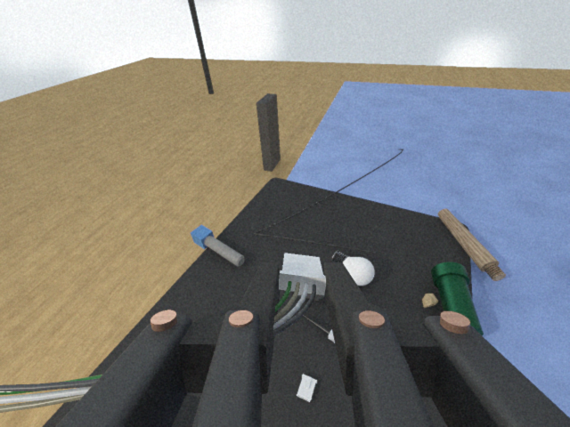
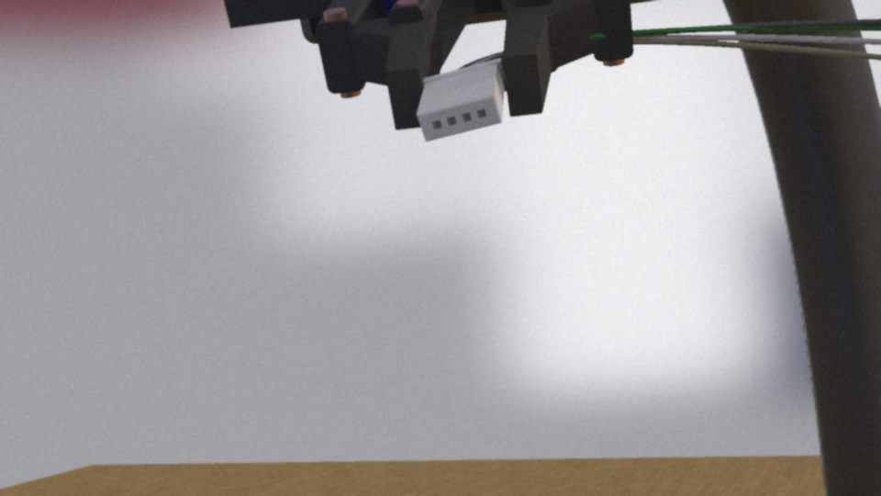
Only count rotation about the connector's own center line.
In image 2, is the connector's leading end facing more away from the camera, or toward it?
Toward
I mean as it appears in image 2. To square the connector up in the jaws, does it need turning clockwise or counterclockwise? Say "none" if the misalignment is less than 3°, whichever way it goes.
Clockwise
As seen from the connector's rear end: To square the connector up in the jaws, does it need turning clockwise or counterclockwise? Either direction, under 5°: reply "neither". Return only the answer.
Counterclockwise
